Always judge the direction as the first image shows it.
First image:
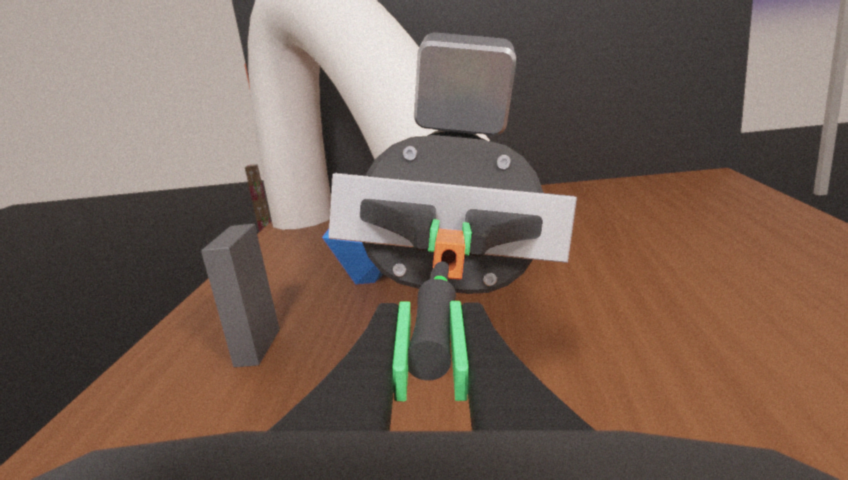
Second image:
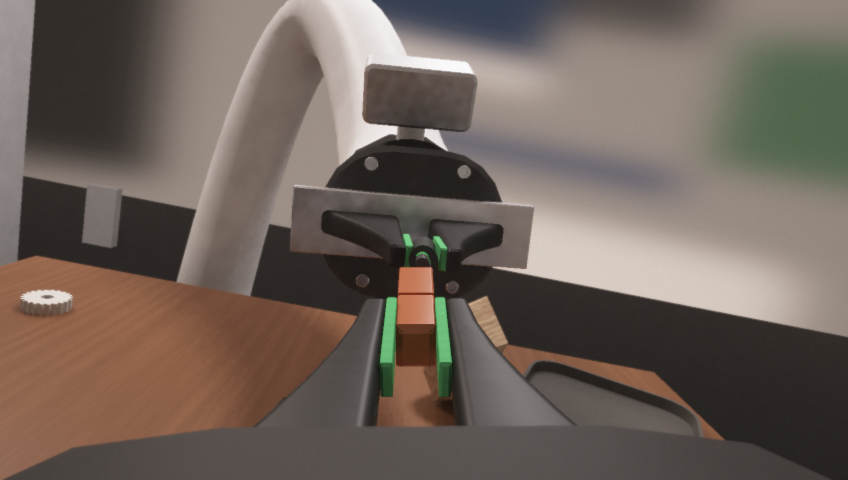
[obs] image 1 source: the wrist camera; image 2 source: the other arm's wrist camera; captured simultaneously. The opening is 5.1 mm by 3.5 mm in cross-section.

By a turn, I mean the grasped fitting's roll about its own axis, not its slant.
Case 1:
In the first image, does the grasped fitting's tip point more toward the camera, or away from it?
away
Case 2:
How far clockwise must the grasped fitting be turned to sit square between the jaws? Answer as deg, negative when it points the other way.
-26.8
